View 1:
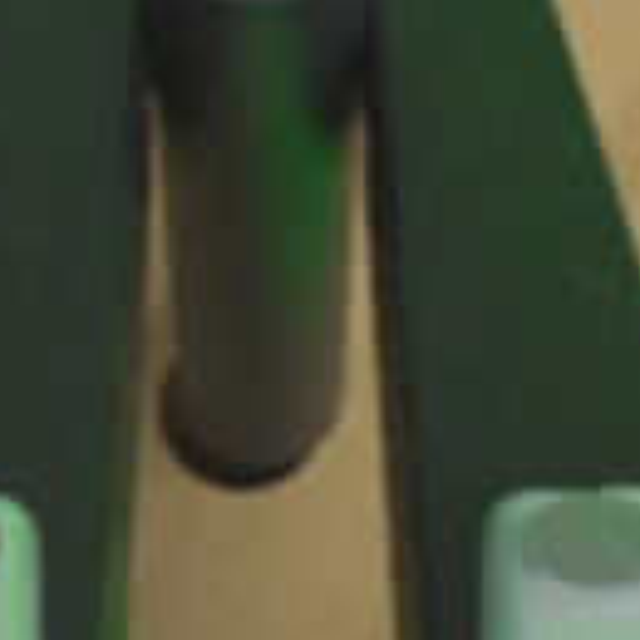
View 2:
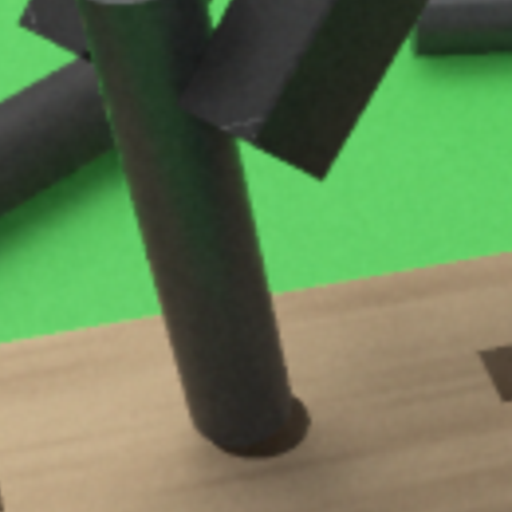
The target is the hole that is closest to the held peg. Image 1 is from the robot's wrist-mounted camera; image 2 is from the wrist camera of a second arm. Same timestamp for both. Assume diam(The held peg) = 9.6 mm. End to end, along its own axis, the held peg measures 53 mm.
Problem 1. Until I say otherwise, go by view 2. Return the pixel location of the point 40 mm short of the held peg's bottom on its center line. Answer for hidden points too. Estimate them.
(163, 86)

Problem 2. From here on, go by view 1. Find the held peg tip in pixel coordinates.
(262, 388)

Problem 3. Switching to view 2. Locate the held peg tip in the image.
(240, 404)

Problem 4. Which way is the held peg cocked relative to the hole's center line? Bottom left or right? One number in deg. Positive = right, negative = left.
7.4

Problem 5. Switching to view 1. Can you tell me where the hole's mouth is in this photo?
(241, 409)

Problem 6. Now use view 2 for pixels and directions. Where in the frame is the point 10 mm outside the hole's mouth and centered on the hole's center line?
(255, 339)

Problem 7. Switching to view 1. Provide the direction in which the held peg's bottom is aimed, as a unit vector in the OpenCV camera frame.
[0.01, 0.48, 0.88]

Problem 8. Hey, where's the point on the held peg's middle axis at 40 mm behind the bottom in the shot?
(256, 50)

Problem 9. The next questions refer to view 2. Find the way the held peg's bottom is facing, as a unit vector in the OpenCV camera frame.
[0.18, 0.64, 0.74]

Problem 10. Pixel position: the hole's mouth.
(257, 421)

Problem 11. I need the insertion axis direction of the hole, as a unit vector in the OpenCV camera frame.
[0.05, 0.76, 0.65]

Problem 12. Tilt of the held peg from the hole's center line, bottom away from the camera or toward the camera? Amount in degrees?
away, 8.7°

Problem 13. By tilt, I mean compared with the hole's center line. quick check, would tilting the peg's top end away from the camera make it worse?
no

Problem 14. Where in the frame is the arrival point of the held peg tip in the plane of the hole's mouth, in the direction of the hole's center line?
(241, 420)

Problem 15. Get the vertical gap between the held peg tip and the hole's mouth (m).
0.0020 m

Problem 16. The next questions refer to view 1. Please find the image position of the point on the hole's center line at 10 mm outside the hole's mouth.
(240, 376)

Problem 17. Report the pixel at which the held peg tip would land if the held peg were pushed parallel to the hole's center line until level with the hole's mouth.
(262, 394)

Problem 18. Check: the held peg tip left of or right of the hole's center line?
right

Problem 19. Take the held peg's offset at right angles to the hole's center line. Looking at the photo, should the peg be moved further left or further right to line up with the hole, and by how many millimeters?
Further left, 1.2 mm
